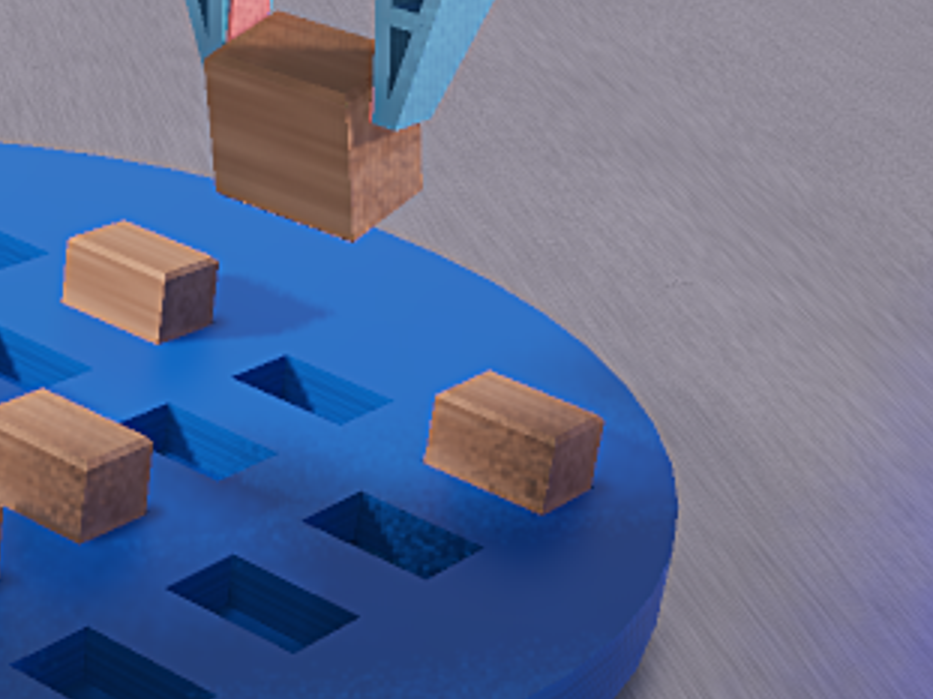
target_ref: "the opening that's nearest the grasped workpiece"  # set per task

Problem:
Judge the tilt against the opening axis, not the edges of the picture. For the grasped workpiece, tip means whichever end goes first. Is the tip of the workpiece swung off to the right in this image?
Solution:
Yes.
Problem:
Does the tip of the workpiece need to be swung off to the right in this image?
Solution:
No.
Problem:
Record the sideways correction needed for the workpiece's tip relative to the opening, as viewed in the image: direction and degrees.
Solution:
Left, 9.9°
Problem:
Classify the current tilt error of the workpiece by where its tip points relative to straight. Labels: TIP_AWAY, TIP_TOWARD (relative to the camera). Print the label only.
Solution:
TIP_AWAY
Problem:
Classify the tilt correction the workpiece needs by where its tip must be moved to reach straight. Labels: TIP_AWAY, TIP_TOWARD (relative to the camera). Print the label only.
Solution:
TIP_TOWARD
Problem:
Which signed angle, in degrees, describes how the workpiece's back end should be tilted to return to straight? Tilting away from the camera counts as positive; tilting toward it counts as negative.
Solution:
+12.1°
